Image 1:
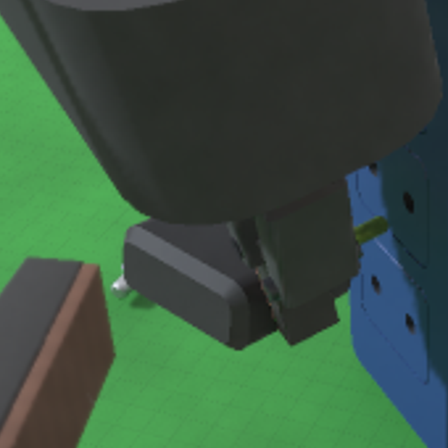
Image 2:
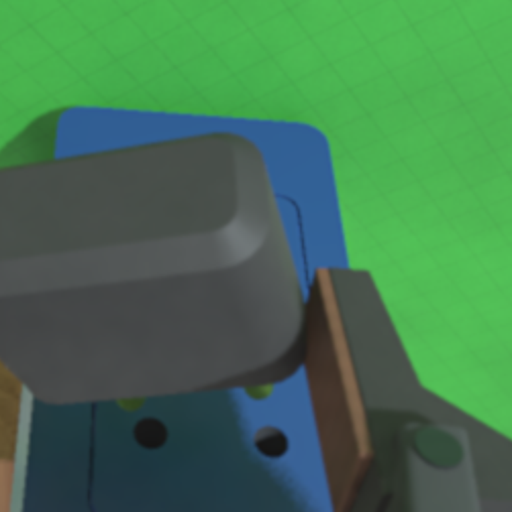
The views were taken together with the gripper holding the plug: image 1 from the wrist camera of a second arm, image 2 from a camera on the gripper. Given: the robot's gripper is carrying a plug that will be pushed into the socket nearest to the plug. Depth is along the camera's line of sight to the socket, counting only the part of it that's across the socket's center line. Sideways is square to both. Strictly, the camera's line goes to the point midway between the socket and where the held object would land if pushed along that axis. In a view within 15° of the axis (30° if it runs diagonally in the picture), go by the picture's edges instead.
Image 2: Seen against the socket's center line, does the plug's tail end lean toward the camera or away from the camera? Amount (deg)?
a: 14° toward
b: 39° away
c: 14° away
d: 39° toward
a
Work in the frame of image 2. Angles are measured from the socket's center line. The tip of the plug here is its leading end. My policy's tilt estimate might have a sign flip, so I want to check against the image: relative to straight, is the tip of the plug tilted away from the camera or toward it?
The tip is tilted away from the camera.
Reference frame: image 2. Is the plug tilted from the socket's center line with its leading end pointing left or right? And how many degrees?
right, 18°
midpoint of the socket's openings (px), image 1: (390, 183)
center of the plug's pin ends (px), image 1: (352, 208)
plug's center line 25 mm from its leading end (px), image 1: (275, 244)
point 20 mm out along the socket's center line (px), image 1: (314, 205)
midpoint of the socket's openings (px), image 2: (210, 437)
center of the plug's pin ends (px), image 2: (194, 393)
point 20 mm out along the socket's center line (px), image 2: (233, 373)
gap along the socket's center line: 12.2 mm
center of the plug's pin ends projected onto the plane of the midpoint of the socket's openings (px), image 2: (183, 431)
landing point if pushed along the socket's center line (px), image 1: (398, 194)
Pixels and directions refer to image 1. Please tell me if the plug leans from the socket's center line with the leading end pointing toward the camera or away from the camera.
away
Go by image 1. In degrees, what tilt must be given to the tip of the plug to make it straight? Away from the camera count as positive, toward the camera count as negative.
-22°
